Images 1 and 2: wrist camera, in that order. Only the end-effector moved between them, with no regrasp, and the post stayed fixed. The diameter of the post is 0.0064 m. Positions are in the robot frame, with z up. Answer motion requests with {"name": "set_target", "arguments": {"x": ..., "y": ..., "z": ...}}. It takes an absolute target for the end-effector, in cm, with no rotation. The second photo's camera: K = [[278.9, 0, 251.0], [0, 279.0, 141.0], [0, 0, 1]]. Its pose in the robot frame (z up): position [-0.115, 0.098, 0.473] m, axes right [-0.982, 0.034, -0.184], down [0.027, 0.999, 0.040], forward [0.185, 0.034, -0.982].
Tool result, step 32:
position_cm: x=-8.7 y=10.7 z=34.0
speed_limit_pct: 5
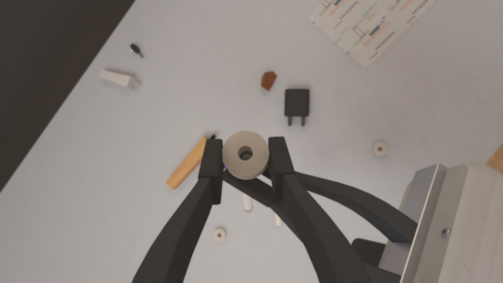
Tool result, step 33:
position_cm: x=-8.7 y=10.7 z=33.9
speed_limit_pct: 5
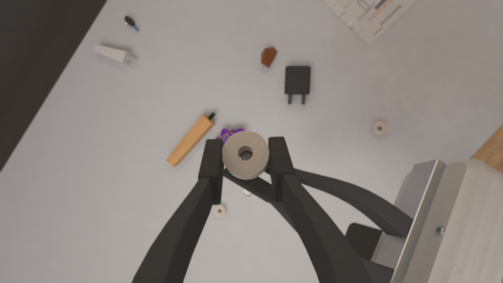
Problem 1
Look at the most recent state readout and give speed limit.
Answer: 5%
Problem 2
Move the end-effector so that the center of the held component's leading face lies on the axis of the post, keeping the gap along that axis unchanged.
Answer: {"name": "set_target", "arguments": {"x": -8.7, "y": 10.7, "z": 33.9}}
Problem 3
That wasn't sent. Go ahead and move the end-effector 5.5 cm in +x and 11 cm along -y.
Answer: {"name": "set_target", "arguments": {"x": -3.2, "y": -0.3, "z": 33.9}}
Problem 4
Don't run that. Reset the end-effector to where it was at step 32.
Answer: {"name": "set_target", "arguments": {"x": -8.7, "y": 10.7, "z": 34.0}}
